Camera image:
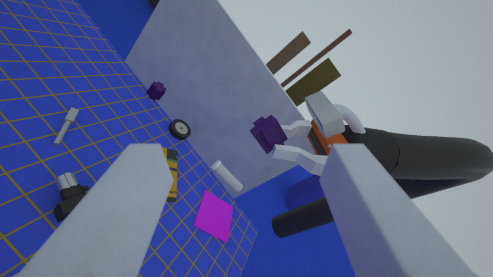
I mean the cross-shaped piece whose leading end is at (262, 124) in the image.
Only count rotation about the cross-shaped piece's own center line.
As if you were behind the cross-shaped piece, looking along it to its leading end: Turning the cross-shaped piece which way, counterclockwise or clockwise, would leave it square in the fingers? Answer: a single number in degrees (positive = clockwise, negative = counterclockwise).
-18.2
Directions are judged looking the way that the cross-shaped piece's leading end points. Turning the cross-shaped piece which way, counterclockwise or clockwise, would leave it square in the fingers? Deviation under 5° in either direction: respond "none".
Counterclockwise
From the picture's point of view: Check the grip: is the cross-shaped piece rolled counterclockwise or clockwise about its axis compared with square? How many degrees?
18.2° counterclockwise
